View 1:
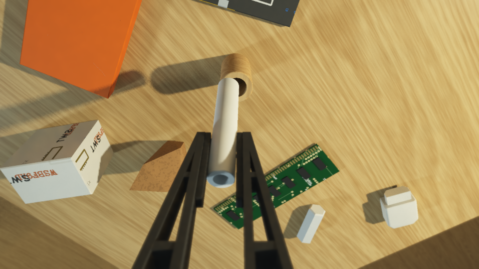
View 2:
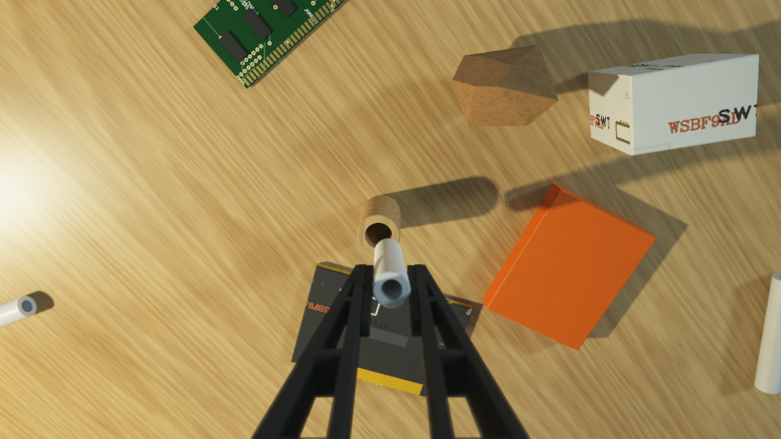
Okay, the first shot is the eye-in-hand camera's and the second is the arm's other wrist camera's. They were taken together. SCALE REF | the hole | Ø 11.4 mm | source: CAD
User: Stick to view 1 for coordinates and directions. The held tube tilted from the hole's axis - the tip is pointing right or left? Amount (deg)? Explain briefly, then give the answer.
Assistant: Tip at (228, 86)
50 mm back along its center line: (222, 158)
If it were straight, that would be at (227, 139)
The difference has a component of 5.3 px left
At about 2.55 px/mm, that's 5.3 / 2.55 = 2.1 mm
Its back end leans asin(2.1 / 50) = 2° that way, so its tip points right
Final answer: right, 2°

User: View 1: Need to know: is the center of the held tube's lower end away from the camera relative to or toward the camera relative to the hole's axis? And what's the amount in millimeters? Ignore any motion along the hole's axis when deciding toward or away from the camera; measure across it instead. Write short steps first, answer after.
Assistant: View 1: tip at (228, 86), hole at (236, 87)
View 2: tip at (388, 251), hole at (378, 235)
Let g be the gap along the axis, d the offset away from view 1's camera, and s the offset to the right in view 1
s ≈ -4.2 mm
In view 1 it looks -0.7 mm out along the axis: 0.41 g + 0.91 d + 0.03 s = -0.7
In view 2 it looks 5.9 mm out along the axis: 0.34 g - 0.93 d + 0.12 s = 5.9
Solving: g = 7.7 mm, d = -4.1 mm
Final answer: toward, 4.1 mm

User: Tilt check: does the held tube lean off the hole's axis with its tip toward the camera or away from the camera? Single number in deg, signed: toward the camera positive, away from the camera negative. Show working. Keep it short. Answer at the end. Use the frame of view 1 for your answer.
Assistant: If it were straight, the held tube would be seen about 24° from end-on
It's seen about 35° from end-on
Its back end leans 35 - 24 = 11° away from the camera, so its tip points toward the camera
Final answer: 11

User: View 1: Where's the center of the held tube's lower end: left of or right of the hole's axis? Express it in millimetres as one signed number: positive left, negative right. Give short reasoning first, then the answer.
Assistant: Tip at (228, 86), hole at (236, 87)
Gap along the axis ≈ 7.6 mm
Pushed straight in, it lands at (228, 80)
Its miss has a component of 7.7 px left
Scale that way ≈ 1.85 px/mm
Offset = 7.7 / 1.85 = 4.2 mm
Final answer: 4.2
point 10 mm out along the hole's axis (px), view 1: (236, 95)
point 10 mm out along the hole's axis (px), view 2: (377, 244)
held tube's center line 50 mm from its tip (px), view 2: (390, 280)
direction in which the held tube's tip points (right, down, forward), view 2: [-0.02, -0.12, 0.99]
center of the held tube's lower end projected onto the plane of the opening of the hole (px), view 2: (388, 244)
